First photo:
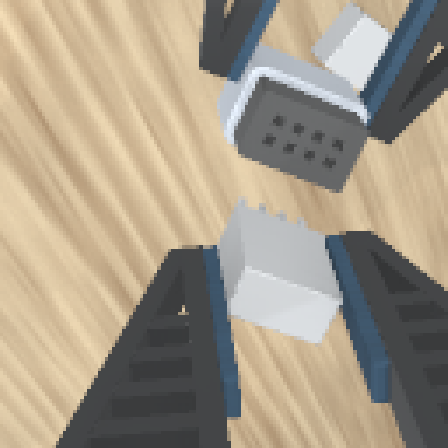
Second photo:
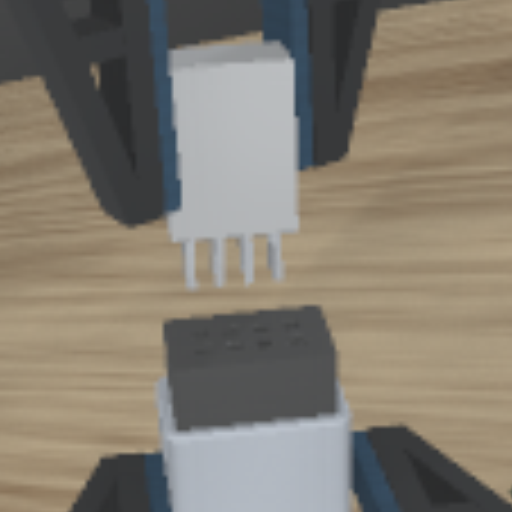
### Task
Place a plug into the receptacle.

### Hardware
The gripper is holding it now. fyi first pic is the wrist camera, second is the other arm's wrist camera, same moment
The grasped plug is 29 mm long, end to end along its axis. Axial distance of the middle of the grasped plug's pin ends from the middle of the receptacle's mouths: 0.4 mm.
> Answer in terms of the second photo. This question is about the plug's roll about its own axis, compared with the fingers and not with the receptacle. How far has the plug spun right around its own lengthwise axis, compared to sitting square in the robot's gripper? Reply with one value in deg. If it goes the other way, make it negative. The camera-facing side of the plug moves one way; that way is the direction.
-26
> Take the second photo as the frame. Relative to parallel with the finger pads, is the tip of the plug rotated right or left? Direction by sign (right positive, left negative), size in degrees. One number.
-2
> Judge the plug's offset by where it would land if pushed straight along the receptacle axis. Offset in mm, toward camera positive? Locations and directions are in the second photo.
-14.3 mm
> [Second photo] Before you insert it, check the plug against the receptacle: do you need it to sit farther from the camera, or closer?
Closer
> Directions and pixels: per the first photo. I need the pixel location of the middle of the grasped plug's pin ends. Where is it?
(267, 219)
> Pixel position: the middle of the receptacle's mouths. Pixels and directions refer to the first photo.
(304, 142)
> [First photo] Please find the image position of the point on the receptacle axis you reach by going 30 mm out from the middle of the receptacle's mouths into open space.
(336, 222)
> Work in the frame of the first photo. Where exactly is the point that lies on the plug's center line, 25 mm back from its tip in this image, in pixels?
(281, 295)
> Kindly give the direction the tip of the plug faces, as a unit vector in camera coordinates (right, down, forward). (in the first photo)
[-0.02, -0.44, 0.90]
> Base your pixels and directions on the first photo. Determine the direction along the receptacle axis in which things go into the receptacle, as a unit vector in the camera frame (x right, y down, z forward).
[-0.05, -0.43, 0.90]
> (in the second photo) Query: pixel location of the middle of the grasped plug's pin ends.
(232, 277)
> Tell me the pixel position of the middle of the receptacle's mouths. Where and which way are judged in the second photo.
(247, 336)
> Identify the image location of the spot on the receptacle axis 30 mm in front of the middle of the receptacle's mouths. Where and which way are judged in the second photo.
(232, 89)
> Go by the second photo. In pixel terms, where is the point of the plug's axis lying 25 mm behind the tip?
(224, 83)
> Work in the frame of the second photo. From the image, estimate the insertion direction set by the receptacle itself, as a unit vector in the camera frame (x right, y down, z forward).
[0.11, 0.83, 0.55]
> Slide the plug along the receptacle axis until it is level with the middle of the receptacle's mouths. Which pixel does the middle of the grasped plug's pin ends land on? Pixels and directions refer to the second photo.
(232, 279)
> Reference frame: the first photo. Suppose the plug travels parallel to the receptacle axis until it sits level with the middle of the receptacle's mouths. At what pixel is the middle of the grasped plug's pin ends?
(267, 218)
